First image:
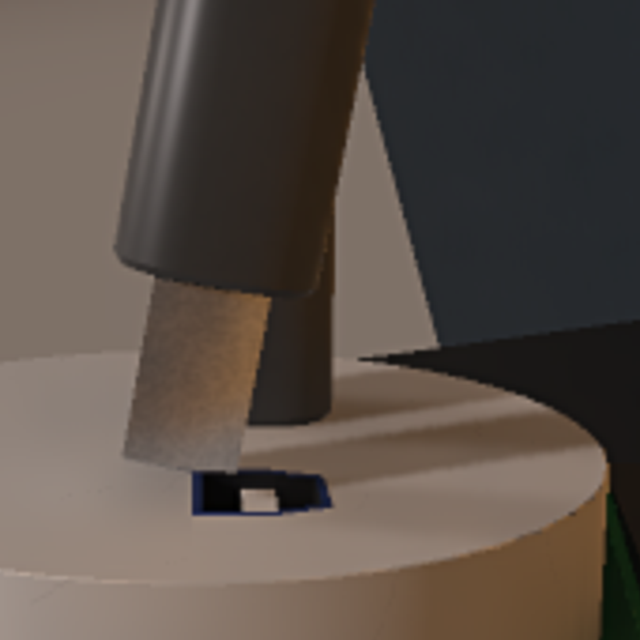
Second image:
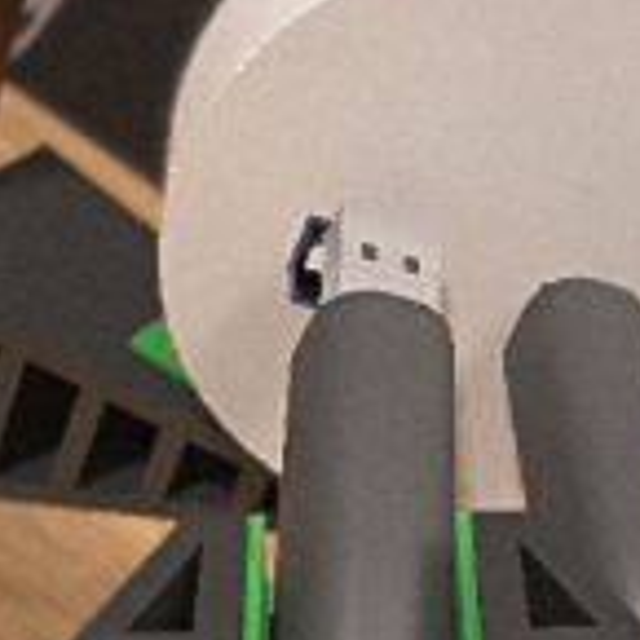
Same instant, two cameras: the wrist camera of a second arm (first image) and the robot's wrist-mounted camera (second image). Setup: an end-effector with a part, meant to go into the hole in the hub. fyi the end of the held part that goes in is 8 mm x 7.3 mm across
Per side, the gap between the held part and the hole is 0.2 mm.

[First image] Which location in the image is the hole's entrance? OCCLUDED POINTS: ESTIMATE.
(260, 491)
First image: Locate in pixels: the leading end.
(180, 453)
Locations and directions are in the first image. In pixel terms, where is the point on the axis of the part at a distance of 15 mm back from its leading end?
(222, 228)
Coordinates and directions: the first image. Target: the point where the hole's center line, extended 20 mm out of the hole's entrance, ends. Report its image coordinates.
(262, 184)
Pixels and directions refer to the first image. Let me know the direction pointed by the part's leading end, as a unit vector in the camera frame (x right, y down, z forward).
[-0.18, 0.97, 0.18]
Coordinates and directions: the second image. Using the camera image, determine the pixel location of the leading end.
(374, 240)
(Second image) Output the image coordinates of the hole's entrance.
(345, 272)
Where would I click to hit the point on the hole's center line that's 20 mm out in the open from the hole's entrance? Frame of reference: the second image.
(352, 424)
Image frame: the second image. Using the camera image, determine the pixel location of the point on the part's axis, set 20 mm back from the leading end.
(368, 428)
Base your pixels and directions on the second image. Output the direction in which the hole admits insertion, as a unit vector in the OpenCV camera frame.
[-0.03, -0.58, 0.81]
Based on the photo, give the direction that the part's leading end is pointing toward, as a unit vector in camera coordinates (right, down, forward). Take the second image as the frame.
[0.03, -0.71, 0.71]
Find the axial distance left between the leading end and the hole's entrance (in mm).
2.4 mm
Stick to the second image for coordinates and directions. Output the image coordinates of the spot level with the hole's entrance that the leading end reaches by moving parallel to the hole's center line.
(373, 224)
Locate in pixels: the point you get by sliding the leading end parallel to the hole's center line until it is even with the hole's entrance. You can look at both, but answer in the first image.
(180, 489)
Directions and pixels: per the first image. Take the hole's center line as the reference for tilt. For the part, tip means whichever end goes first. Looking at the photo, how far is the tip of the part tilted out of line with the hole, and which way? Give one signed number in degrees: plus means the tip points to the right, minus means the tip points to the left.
-10°
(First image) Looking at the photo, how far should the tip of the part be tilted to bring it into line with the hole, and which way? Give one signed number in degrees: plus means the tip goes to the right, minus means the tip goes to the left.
10°
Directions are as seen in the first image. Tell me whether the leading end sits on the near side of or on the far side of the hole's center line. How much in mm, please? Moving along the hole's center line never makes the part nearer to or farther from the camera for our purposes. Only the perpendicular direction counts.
far side, 0.4 mm
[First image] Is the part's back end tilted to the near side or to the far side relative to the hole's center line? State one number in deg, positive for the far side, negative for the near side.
0
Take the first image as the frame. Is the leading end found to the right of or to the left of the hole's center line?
left
